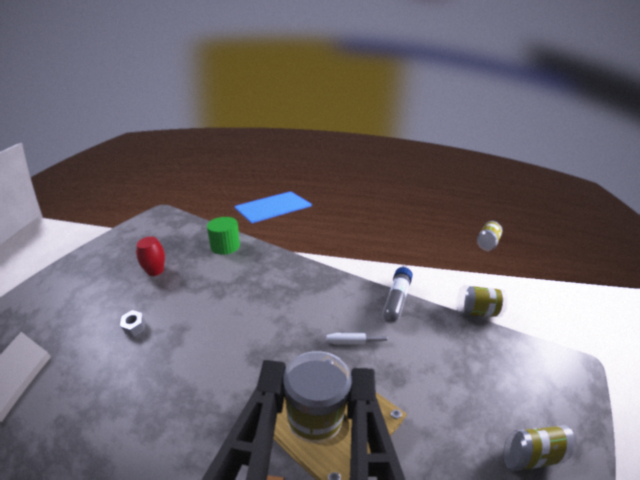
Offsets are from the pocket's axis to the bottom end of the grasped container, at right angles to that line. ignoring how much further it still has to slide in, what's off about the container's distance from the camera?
it's too close
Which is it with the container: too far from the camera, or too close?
Too close to the camera, 8.8 mm.
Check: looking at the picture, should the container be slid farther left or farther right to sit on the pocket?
Farther right
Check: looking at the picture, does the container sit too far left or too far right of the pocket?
Too far left
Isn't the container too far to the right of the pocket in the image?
No
